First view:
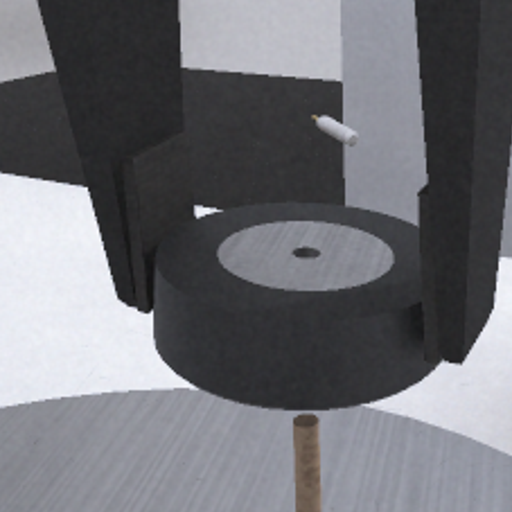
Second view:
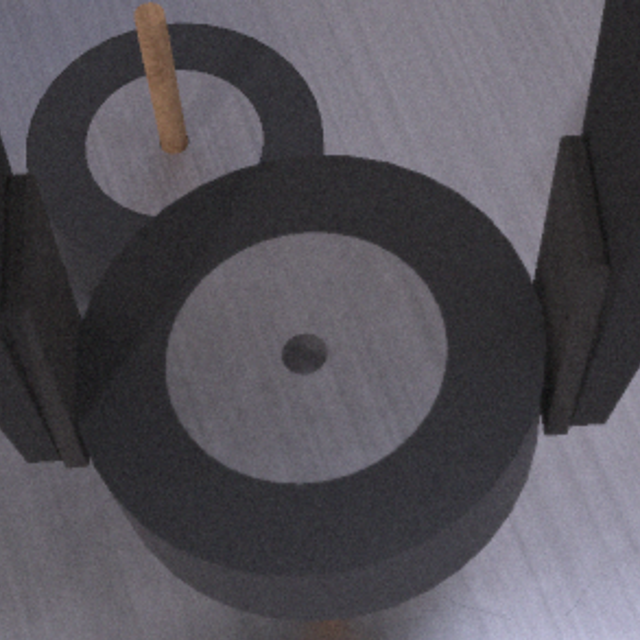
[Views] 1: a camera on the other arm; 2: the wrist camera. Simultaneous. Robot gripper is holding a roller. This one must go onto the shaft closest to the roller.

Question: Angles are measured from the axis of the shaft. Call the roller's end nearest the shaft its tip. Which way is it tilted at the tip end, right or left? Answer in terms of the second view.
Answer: right
